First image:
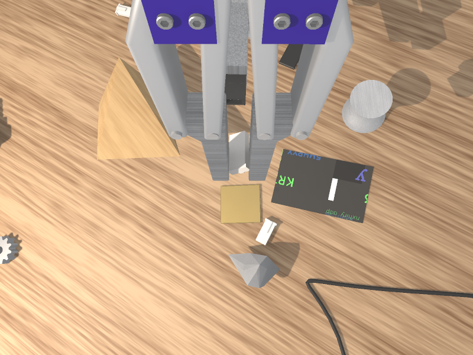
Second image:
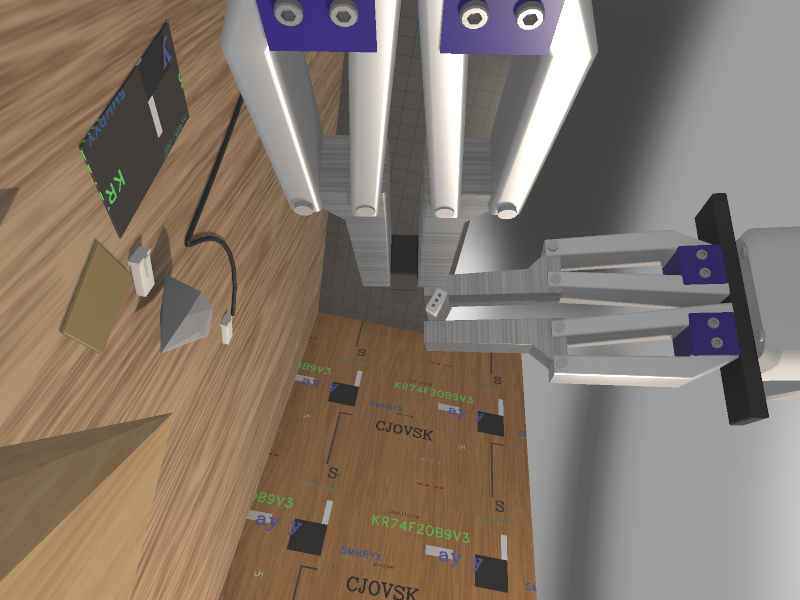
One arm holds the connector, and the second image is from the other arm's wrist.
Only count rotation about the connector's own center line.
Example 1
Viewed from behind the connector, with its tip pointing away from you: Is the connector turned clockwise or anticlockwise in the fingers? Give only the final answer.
anticlockwise
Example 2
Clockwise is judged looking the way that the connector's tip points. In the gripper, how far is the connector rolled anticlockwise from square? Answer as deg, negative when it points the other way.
31
